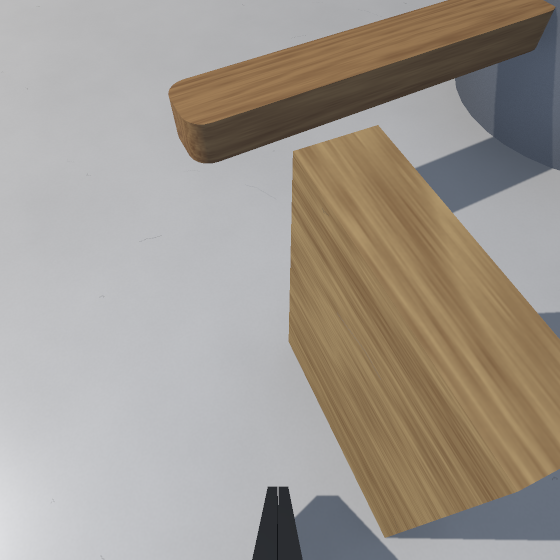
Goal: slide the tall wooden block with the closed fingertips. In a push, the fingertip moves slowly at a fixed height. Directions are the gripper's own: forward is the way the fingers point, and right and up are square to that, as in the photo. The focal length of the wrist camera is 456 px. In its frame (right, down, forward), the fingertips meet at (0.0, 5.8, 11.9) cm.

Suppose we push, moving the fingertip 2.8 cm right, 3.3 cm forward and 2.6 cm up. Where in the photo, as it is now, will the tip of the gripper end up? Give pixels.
(369, 352)

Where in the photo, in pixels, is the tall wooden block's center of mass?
(381, 365)

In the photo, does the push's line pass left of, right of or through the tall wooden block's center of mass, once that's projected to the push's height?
Left of it

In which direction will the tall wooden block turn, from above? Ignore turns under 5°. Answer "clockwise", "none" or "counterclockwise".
clockwise
